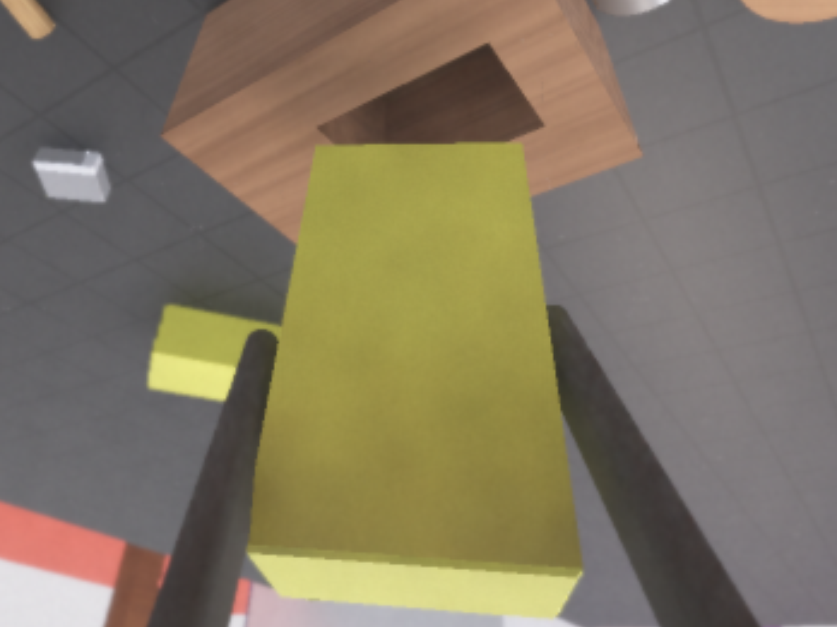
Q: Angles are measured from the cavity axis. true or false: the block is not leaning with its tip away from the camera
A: false
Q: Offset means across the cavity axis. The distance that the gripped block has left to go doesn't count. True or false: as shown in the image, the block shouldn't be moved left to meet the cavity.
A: True
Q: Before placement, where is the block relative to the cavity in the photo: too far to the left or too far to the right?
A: It's too far to the left.
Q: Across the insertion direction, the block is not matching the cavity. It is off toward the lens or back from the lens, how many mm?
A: Back from the lens, 4.0 mm.
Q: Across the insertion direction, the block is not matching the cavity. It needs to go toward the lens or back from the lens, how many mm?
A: Toward the lens, 4.0 mm.
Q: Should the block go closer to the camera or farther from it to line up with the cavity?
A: Closer
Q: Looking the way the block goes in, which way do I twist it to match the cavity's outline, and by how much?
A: Counterclockwise, 30°
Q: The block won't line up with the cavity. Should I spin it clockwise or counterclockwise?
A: Spin it 30° counterclockwise.
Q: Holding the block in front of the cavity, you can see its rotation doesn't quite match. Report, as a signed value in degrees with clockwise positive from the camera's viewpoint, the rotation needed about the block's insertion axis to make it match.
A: -30 degrees
